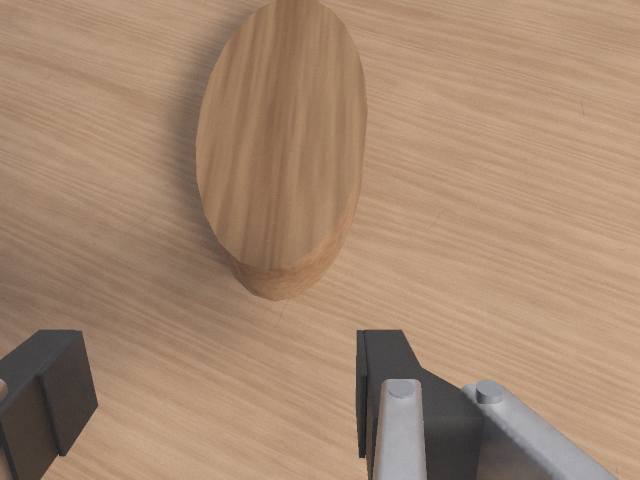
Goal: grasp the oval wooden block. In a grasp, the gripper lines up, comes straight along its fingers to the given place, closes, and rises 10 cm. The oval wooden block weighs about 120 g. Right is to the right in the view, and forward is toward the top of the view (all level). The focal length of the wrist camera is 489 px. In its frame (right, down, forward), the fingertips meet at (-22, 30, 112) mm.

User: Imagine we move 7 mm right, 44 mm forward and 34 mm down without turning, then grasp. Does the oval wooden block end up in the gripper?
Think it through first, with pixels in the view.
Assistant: Open fingertips: (186, 261) and (369, 260)
Their height above the table: 27 mm
Way in: clear.
The fingers overlap it by 3 mm from their tips.
They meet a corner or a slope.
That's too steep for friction to hold.
Answer: No
